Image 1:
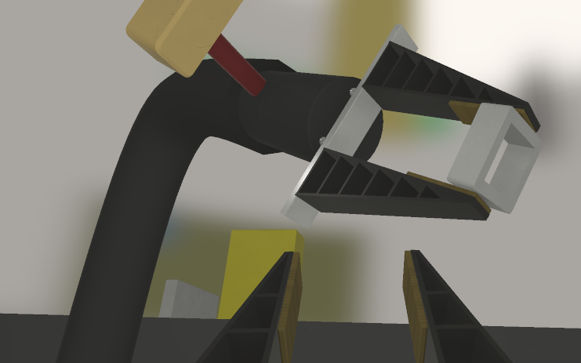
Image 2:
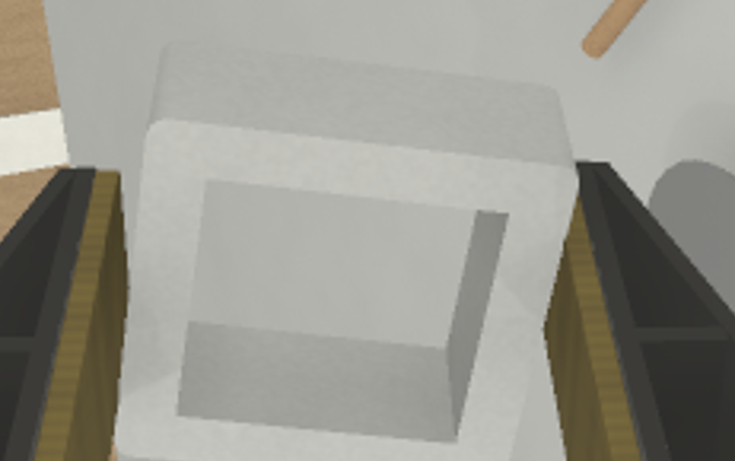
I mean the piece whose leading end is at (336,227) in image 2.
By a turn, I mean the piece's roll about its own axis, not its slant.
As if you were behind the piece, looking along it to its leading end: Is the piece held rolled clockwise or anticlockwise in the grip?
Clockwise
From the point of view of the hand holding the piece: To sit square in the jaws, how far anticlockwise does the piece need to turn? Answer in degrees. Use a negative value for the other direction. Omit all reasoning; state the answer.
9
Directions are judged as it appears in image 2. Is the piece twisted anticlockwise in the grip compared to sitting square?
No
